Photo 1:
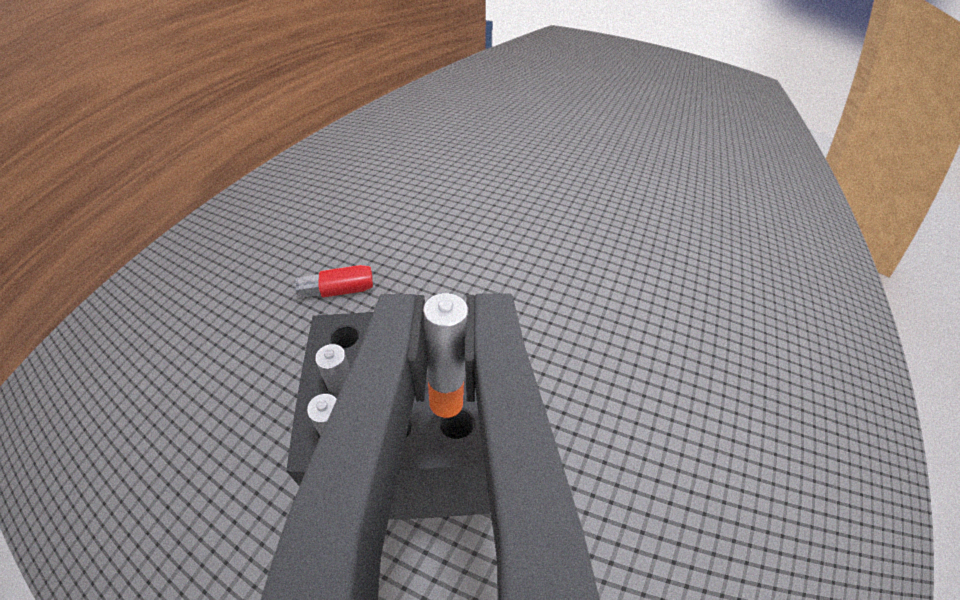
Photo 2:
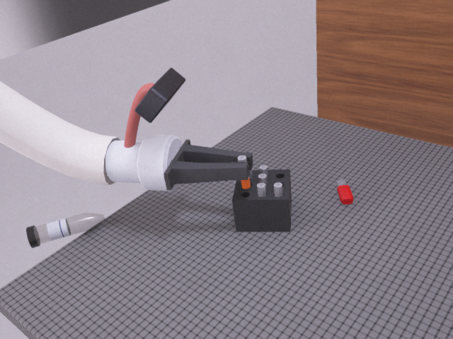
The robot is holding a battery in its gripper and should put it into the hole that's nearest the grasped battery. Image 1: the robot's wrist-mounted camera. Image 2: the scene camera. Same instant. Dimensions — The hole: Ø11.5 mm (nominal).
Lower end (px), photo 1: x=446, y=403
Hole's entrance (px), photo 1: x=456, y=423
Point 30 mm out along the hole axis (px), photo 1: x=453, y=369
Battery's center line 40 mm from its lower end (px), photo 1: x=445, y=319
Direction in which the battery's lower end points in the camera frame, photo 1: [-0.06, 0.70, 0.71]
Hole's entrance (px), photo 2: x=245, y=194
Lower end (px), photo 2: x=246, y=186
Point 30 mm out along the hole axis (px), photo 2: x=243, y=174
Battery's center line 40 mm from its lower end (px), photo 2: x=242, y=160
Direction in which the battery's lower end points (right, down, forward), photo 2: [0.15, 0.82, 0.56]
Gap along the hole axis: 10.1 mm
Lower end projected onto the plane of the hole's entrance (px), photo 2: x=247, y=193
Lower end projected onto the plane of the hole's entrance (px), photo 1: x=447, y=419

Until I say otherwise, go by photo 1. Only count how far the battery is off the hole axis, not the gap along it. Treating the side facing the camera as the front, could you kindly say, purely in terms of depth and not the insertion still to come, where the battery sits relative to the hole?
Behind it

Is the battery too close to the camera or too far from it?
Too far

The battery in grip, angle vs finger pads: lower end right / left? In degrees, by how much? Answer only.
Left, 3°

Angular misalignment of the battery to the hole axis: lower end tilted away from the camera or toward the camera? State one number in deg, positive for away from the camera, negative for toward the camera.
+1

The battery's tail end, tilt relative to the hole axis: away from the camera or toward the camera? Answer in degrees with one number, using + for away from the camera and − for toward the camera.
-1

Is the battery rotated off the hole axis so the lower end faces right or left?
Left

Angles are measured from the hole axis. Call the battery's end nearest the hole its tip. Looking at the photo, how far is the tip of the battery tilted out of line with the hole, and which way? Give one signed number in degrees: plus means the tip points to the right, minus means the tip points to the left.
-2°

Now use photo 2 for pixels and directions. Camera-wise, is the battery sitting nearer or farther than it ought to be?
farther
